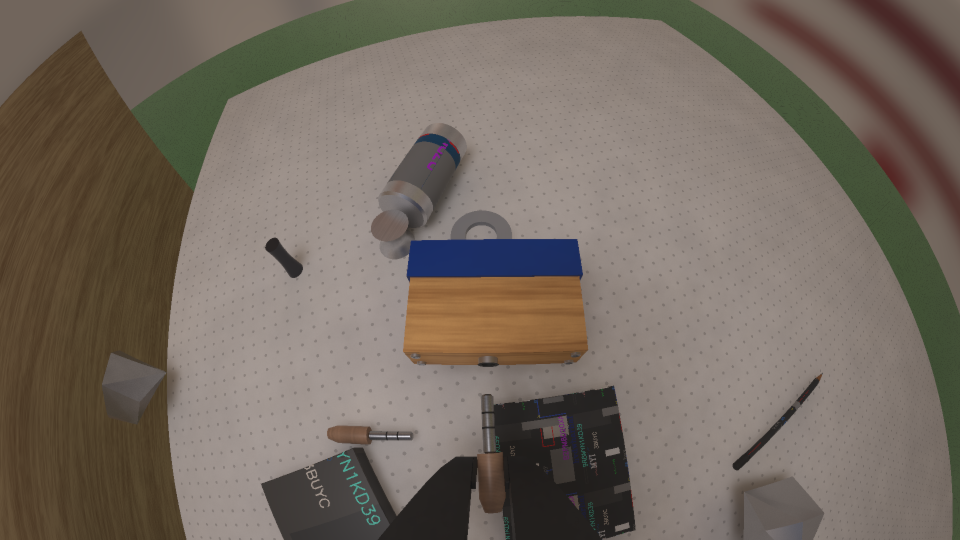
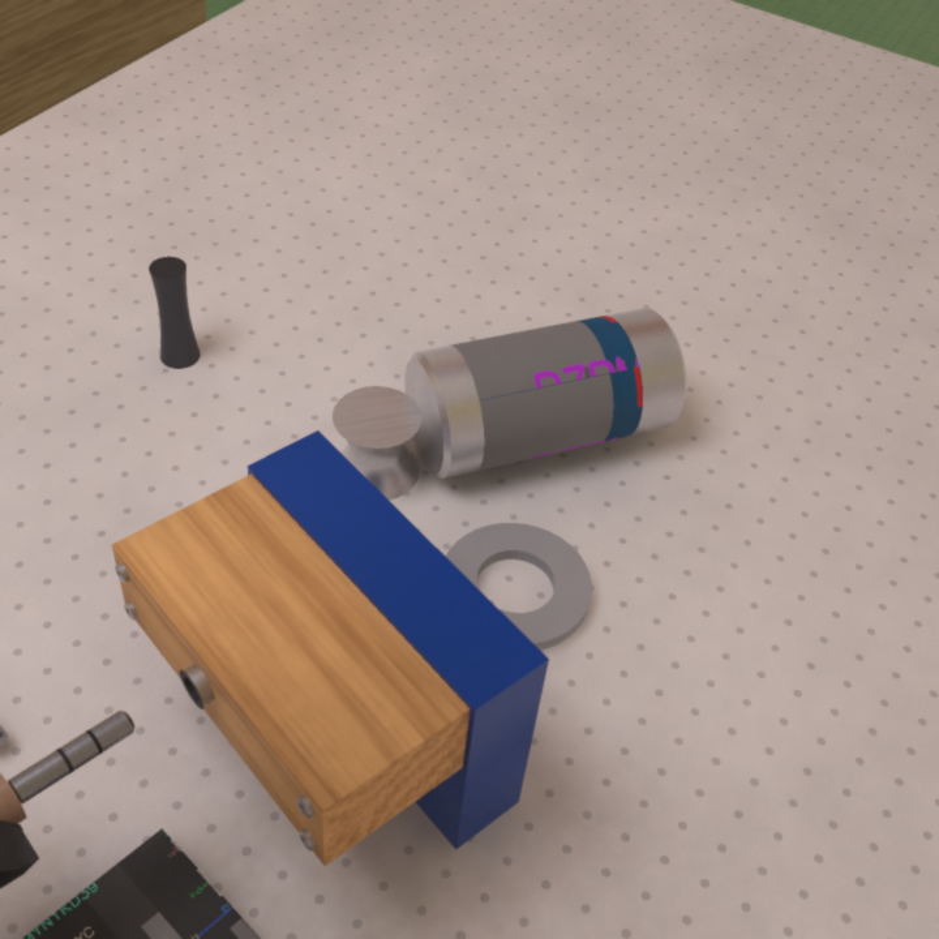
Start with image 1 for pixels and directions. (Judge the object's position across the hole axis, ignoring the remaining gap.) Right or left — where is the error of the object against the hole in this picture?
Left
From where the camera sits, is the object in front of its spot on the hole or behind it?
in front
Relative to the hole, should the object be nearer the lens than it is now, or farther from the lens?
Farther
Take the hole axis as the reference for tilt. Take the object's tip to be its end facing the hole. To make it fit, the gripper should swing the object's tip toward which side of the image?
Right
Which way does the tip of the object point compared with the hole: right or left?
Left
